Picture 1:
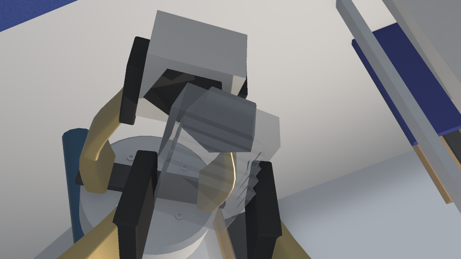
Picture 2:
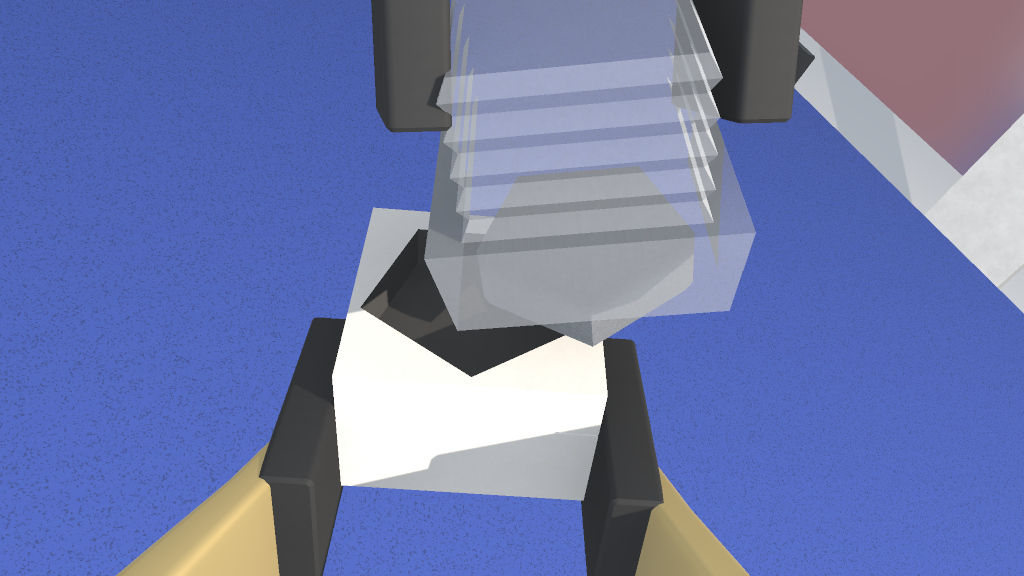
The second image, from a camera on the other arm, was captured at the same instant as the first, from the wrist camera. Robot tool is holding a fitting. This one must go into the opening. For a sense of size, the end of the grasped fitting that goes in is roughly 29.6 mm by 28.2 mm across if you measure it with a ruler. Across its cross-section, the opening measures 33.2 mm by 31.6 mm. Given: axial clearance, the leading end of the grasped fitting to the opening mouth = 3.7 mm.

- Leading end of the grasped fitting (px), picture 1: [225, 112]
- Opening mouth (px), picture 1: [186, 98]
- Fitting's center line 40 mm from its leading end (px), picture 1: [197, 201]
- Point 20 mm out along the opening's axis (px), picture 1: [180, 140]
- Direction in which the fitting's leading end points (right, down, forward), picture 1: [0.22, -0.77, 0.60]
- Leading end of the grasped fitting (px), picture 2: [586, 276]
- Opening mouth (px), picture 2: [477, 291]
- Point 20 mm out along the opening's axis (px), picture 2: [485, 178]
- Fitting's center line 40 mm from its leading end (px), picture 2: [569, 15]
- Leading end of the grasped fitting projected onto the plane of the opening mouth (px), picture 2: [582, 294]
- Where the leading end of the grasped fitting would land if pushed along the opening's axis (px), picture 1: [225, 105]
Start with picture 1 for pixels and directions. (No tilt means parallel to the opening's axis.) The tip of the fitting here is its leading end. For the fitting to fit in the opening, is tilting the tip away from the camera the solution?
No
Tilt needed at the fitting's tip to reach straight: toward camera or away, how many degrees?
Toward, 2°
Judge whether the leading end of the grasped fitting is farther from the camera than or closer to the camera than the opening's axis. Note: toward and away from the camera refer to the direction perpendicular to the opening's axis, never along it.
Farther
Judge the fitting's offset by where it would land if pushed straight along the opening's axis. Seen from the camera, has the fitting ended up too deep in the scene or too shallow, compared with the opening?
Too deep
